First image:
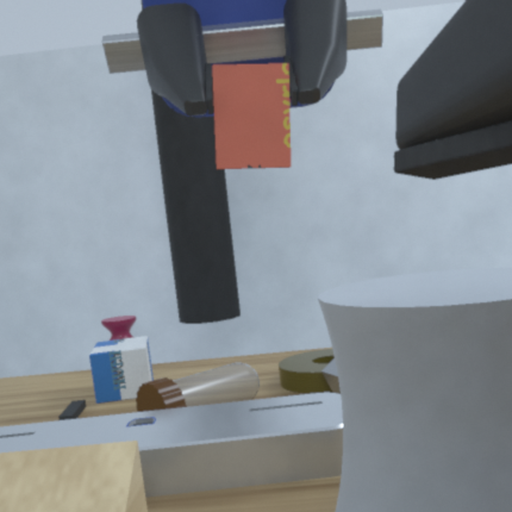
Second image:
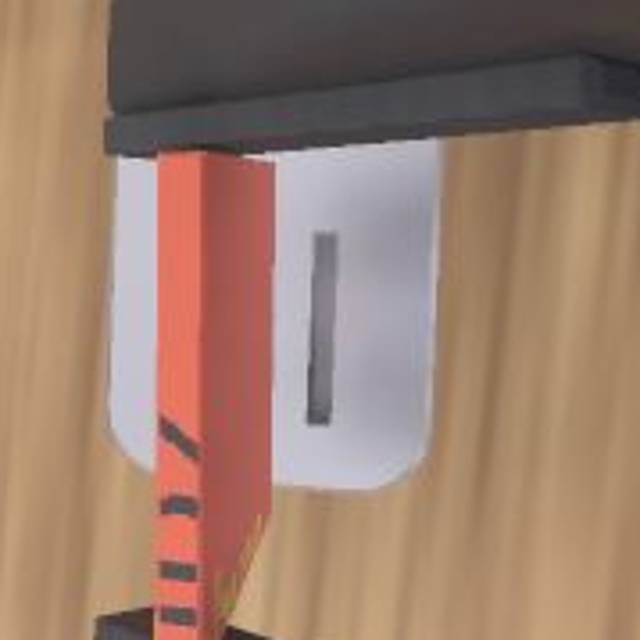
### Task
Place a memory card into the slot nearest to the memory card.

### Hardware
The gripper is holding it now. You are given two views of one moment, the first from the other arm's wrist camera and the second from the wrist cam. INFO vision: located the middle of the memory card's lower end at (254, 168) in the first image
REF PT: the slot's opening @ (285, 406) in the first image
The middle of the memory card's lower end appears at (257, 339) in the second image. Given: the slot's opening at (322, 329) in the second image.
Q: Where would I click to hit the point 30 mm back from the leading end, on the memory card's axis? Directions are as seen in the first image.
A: (250, 71)
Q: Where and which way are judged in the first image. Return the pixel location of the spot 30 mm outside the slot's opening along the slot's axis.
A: (276, 319)
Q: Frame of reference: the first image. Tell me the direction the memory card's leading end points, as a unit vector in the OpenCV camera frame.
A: [0.03, 0.99, 0.16]
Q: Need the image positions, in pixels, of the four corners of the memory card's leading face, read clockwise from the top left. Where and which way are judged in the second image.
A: (244, 162), (276, 162), (271, 514), (239, 511)
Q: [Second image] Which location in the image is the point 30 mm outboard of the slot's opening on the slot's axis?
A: (306, 339)
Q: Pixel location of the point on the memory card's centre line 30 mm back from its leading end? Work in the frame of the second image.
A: (186, 418)
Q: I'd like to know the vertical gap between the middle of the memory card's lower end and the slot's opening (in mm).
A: 80.0 mm
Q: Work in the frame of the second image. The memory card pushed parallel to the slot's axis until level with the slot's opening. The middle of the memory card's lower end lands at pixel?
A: (323, 312)
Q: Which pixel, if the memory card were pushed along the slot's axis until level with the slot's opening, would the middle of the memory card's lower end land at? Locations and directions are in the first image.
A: (279, 406)
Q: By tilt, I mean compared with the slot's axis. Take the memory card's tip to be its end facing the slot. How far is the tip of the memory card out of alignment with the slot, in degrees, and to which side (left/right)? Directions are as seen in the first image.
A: 4 degrees, left
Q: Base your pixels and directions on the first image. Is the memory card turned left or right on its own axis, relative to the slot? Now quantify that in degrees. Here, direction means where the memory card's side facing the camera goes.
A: Right, 1 deg
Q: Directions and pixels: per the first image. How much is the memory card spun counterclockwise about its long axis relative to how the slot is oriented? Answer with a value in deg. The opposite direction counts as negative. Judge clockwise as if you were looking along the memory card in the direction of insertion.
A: 1
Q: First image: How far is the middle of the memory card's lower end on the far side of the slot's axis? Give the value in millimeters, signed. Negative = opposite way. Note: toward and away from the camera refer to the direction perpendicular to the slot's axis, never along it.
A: 0.1
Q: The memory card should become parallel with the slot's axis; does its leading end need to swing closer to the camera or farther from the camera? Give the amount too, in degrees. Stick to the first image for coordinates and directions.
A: 0 deg
